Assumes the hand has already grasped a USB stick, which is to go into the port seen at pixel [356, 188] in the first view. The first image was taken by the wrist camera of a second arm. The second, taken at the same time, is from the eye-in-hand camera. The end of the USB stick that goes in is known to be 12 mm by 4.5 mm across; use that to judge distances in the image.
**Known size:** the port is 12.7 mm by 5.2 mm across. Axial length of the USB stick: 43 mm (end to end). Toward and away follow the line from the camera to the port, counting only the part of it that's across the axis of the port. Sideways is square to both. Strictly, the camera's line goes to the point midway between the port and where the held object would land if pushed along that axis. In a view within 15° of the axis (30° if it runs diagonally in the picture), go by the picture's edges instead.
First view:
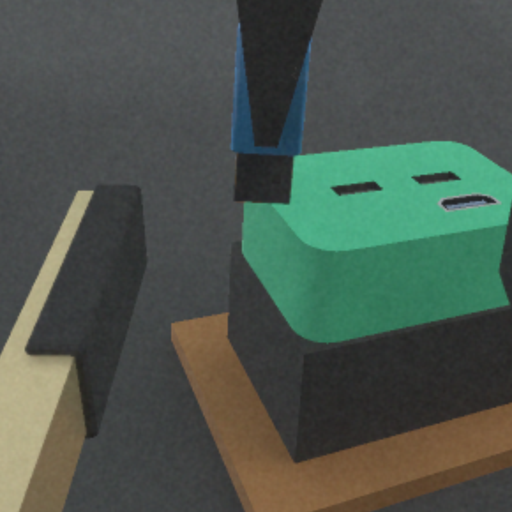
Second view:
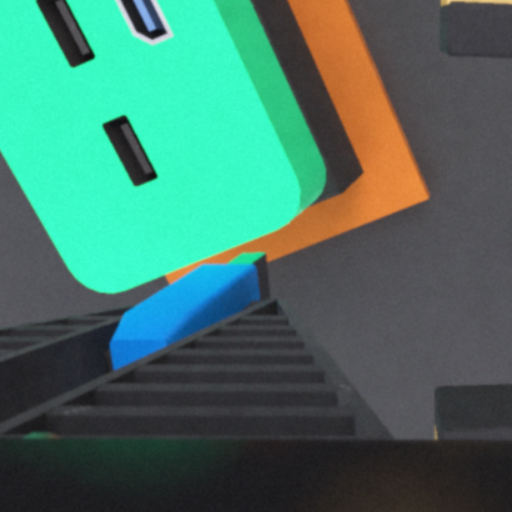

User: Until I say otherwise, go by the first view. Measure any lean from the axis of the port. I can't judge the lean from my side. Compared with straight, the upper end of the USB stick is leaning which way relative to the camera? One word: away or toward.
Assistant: away
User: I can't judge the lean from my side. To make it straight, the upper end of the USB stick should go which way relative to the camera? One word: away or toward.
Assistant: toward
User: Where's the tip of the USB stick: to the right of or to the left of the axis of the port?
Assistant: left
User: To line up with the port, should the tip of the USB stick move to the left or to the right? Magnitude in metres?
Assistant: right, 0.0214 m
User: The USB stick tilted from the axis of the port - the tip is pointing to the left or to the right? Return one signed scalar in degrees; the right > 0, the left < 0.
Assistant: -1
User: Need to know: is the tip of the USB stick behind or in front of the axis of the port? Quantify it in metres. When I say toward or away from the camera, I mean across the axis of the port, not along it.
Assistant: in front, 0.0256 m
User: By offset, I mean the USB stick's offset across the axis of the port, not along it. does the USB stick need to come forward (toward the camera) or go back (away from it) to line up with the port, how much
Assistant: back, 25.6 mm
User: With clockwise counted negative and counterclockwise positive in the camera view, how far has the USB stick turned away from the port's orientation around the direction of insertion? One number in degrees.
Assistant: -21°
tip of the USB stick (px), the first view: (261, 199)
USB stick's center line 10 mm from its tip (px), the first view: (265, 155)
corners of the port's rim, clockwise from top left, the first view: (329, 186), (374, 181), (384, 189), (338, 195)
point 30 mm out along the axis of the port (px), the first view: (369, 72)
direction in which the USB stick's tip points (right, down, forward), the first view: [-0.09, 0.94, 0.32]
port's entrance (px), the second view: (130, 151)
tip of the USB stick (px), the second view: (257, 283)
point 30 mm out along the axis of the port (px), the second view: (33, 177)
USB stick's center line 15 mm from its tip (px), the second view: (226, 309)
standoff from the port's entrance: 0.0077 m
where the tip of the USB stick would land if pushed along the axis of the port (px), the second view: (269, 271)
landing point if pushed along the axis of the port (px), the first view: (260, 231)
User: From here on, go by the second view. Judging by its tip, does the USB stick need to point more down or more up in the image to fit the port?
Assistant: up
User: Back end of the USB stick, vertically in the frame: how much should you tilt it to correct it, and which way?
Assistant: 2°, down
